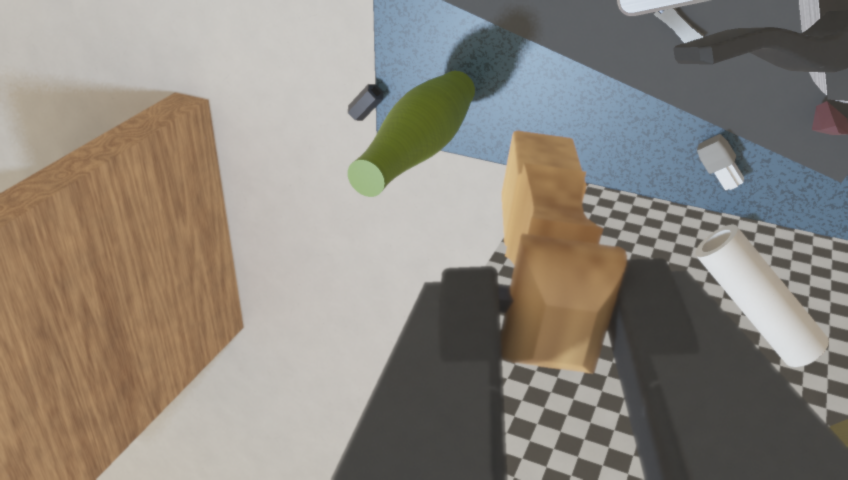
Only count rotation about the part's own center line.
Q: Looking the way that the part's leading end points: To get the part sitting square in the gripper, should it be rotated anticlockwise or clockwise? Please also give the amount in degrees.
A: anticlockwise, 12.1°
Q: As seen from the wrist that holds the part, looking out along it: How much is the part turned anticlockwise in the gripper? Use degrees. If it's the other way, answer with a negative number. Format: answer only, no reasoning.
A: -12.1
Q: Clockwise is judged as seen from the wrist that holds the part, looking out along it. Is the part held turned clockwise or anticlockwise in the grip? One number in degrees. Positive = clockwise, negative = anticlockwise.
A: 12.1
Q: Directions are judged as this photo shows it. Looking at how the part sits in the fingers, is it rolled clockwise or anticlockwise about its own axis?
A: clockwise
